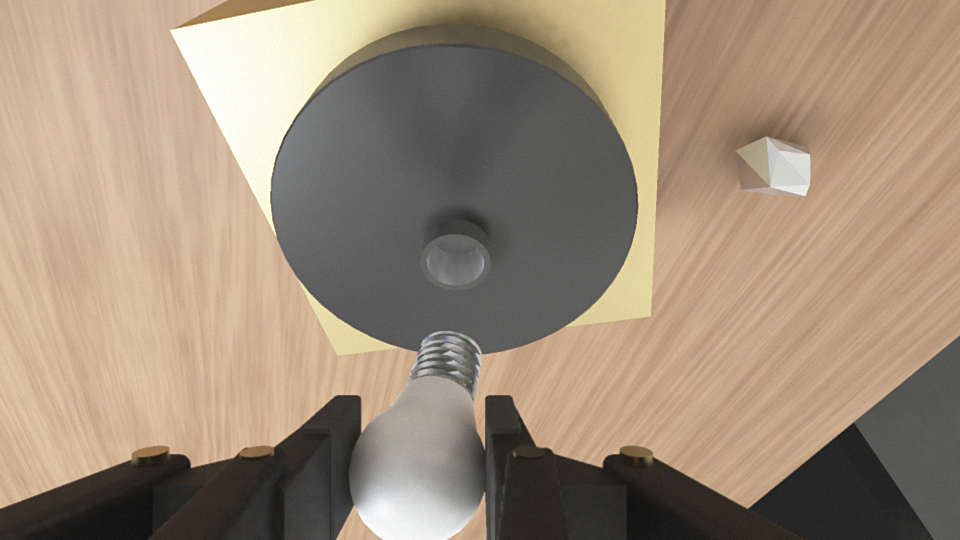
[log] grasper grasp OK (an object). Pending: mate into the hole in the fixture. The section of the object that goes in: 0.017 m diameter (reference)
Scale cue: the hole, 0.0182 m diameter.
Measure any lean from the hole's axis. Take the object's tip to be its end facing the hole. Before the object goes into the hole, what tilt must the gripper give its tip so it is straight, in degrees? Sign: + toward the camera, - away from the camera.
+4°
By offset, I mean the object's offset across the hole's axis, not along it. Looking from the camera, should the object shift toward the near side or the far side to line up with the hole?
Near side
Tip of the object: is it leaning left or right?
Right.
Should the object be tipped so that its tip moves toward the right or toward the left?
Its tip should move toward the left.
